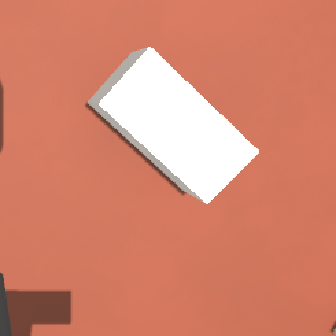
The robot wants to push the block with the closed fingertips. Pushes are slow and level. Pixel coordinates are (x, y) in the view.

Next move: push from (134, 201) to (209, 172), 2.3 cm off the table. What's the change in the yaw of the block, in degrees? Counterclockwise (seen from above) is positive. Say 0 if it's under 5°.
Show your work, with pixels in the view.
In the view, it goes mostly right.
The center of mass is at (168, 125).
The push's line passes below the center of mass.
Pushing right, below the center of mass, turns it counterclockwise.
Answer: 28
